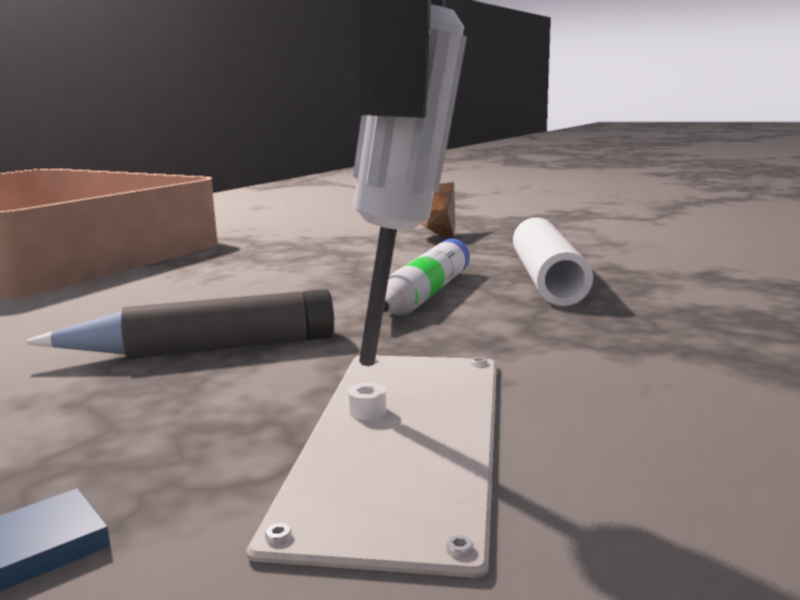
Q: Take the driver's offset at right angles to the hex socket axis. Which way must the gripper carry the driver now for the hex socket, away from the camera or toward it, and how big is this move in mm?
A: Toward the camera, 2.6 mm.

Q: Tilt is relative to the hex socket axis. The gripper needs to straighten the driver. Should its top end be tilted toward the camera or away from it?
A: away

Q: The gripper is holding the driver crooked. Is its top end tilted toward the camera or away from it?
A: toward

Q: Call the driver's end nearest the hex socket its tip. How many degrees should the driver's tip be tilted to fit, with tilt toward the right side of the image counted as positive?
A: 10.7°

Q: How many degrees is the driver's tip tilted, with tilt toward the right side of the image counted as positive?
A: -10.7°
